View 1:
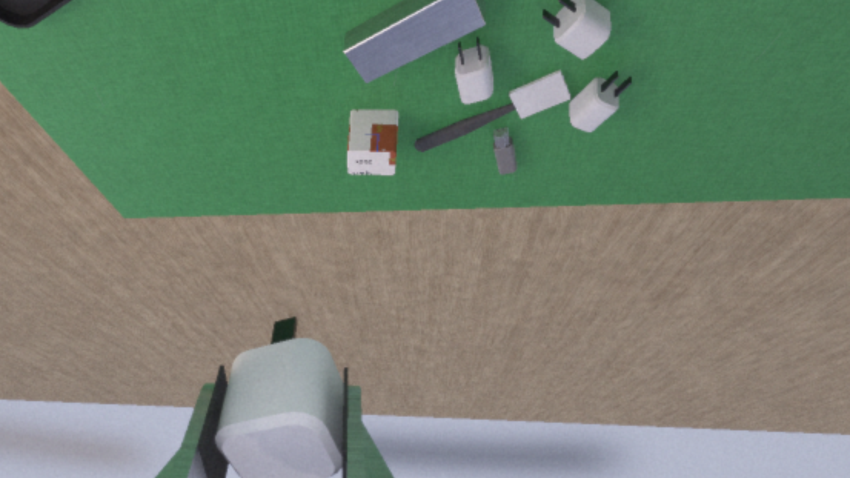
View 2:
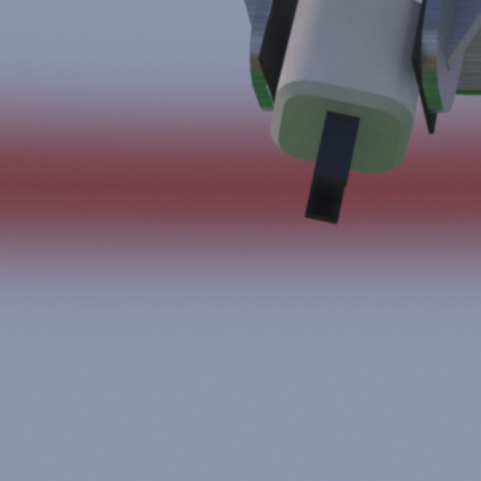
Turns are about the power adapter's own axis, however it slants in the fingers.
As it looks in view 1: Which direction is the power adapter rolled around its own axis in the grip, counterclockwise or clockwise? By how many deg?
counterclockwise, 18°
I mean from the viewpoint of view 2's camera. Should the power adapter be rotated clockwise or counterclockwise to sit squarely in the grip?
counterclockwise
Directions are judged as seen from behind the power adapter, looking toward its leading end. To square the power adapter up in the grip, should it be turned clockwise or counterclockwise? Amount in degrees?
clockwise, 18°
